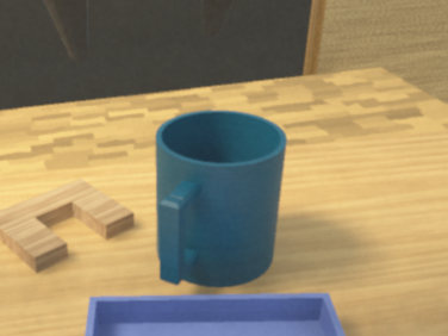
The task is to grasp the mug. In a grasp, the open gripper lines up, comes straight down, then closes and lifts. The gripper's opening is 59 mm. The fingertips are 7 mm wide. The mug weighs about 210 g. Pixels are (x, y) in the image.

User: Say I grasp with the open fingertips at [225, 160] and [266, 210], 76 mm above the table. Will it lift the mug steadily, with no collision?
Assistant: Yes
